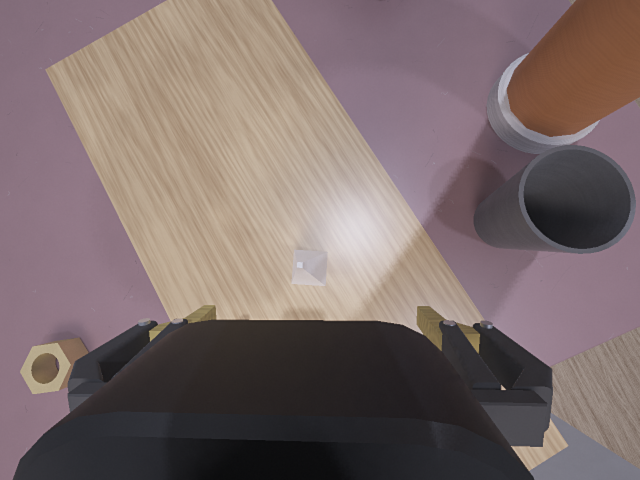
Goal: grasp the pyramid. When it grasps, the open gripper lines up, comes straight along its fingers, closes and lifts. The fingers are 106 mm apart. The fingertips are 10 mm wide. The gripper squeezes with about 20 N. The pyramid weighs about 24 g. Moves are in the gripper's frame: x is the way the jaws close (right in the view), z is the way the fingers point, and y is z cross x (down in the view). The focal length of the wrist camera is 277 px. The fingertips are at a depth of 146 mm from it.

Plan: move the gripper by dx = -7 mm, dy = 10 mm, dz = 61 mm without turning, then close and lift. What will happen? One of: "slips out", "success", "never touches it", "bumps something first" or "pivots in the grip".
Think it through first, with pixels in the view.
Open fingertips: (241, 294) and (381, 295)
Their height above the table: 41 mm
Way in: clear.
Between the pads: nothing. They close 9 mm to the side of it.
Answer: never touches it
